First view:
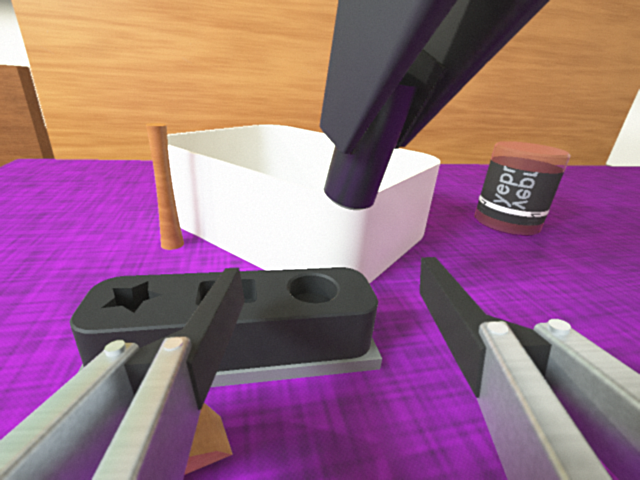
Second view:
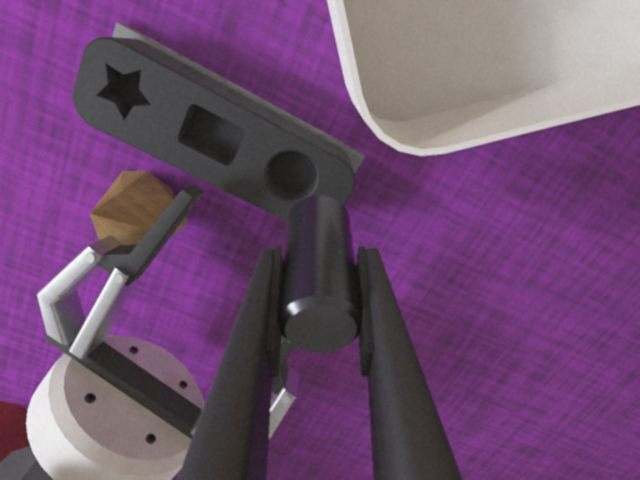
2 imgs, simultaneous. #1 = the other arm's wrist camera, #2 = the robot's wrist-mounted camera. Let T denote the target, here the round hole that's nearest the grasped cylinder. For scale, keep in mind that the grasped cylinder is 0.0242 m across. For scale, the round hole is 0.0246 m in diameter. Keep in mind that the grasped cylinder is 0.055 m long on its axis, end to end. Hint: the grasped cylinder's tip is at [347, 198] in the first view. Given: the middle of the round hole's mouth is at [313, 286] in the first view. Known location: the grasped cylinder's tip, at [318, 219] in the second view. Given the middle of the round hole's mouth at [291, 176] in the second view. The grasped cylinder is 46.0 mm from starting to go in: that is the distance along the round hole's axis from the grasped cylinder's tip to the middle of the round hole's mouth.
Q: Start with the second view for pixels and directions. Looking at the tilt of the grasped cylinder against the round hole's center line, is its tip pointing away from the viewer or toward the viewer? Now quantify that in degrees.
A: Toward, 13°
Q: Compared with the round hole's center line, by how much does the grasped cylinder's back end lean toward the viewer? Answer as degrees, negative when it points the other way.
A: -13
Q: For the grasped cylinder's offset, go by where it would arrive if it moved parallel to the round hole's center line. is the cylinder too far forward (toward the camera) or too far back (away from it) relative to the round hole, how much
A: too far back, 2.0 mm
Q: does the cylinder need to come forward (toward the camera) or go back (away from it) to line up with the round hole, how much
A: forward, 2.0 mm
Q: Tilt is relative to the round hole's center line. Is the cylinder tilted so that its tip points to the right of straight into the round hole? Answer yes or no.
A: no
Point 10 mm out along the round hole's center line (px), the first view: [314, 269]
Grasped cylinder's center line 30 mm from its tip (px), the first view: [367, 135]
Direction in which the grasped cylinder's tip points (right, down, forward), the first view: [-0.23, 0.78, 0.58]
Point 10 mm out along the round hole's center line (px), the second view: [290, 182]
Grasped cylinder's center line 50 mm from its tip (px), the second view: [320, 317]
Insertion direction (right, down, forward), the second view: [0.00, -0.42, 0.91]
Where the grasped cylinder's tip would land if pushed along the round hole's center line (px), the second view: [318, 184]
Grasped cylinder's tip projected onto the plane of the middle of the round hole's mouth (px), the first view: [338, 282]
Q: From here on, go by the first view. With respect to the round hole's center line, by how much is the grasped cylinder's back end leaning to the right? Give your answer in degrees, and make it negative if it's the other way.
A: 10
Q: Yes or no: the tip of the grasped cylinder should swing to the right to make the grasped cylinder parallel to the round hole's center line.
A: Yes
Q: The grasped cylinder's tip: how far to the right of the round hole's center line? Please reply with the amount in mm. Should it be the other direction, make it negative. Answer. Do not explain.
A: 12.4
